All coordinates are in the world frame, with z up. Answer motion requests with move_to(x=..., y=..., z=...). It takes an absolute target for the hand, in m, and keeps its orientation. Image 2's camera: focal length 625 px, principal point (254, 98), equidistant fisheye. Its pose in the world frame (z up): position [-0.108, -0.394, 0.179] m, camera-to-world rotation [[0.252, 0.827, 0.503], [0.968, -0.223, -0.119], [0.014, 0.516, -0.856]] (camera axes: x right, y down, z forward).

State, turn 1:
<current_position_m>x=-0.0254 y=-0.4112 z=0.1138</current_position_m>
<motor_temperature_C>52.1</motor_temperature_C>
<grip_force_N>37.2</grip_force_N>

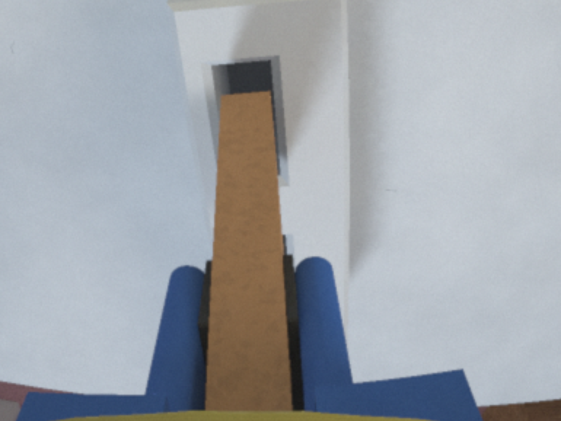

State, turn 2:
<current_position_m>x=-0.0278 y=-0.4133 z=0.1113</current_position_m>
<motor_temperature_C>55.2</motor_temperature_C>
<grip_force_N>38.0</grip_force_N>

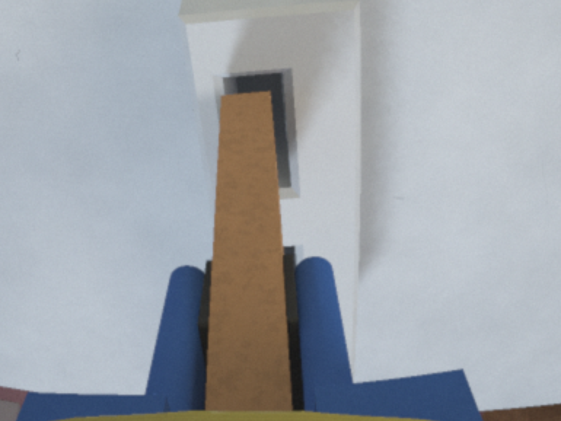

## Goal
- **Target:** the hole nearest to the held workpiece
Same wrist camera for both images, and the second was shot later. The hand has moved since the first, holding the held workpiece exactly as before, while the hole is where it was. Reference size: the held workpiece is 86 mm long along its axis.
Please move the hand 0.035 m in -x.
move_to(x=-0.0628, y=-0.4133, z=0.1113)
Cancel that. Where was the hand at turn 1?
x=-0.0254 y=-0.4112 z=0.1138
